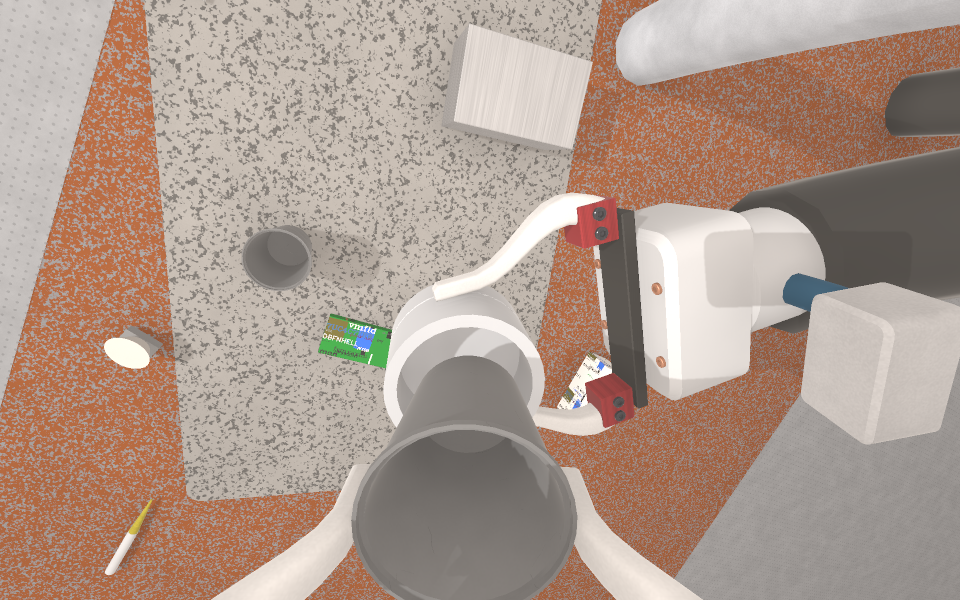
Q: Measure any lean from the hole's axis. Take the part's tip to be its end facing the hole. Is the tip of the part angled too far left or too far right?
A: Too far right
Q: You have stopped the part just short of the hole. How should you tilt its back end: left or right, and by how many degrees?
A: Right, 5°
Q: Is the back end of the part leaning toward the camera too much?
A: Yes
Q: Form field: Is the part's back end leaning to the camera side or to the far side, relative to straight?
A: The back end leans 8° to the camera side.
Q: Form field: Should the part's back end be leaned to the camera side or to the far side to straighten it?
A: The back end should be leaned 8° to the far side.
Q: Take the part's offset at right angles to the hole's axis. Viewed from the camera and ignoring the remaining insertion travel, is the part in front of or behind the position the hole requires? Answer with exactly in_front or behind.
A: behind
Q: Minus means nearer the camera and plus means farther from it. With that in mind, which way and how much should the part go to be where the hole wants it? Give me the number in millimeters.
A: -3 mm
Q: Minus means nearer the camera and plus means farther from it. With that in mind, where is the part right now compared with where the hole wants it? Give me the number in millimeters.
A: +3 mm
